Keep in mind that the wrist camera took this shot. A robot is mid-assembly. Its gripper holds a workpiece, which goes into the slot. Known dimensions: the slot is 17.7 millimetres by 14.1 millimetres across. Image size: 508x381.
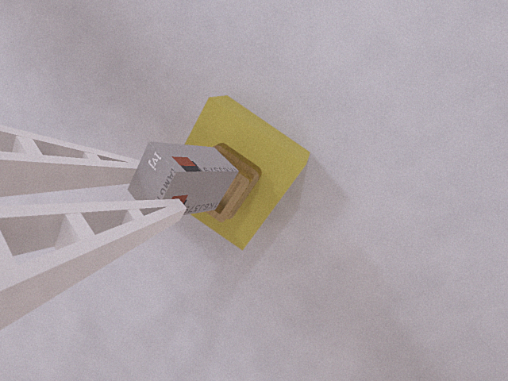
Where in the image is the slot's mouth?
[216, 189]

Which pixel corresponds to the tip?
[214, 178]

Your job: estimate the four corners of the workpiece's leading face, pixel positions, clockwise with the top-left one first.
[214, 147], [239, 171], [215, 209], [192, 185]

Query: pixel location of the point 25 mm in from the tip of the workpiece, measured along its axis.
[154, 181]

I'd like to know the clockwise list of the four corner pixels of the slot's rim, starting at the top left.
[212, 162], [240, 182], [220, 214], [193, 195]

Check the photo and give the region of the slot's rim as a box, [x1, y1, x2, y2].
[193, 162, 240, 214]

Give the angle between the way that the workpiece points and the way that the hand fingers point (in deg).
0.0°

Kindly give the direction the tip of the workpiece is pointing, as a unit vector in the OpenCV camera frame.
[0.55, -0.06, 0.83]

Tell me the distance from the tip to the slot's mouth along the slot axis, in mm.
18.7 mm

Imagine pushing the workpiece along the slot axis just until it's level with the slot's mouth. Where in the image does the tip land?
[231, 165]

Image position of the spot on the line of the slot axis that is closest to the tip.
[198, 205]

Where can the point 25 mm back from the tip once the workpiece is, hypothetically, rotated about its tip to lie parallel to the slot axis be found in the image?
[181, 205]

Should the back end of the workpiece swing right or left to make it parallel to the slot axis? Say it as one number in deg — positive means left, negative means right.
-20.2

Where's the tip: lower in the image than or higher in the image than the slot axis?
Higher

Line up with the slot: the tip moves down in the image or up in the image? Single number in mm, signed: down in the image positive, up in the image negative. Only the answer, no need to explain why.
10.7

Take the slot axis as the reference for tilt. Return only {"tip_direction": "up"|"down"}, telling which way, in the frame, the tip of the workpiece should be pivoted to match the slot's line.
{"tip_direction": "up"}

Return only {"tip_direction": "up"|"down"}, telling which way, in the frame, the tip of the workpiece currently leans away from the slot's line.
{"tip_direction": "down"}
